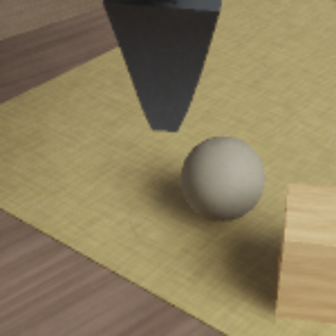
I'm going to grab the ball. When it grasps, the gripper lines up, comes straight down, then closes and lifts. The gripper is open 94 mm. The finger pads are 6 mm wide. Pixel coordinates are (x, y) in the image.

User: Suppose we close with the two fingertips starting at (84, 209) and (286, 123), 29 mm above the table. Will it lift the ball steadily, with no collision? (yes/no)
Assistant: no
